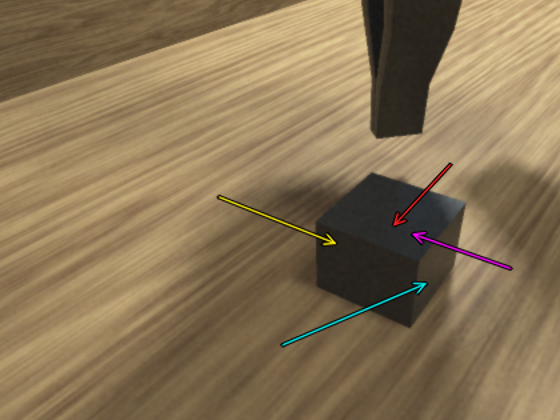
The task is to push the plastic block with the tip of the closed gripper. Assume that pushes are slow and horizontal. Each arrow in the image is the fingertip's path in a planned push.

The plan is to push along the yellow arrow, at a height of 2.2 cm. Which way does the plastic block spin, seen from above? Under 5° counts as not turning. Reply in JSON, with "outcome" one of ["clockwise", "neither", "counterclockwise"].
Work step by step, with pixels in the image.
The push goes from (219, 197) to (335, 243).
In the image, it goes mostly right.
The center of mass is at (389, 245). Projected to the push's height, it's at (391, 227).
The push's line passes below the center of mass.
Pushing right, below the center of mass, turns it counterclockwise.
Answer: {"outcome": "counterclockwise"}
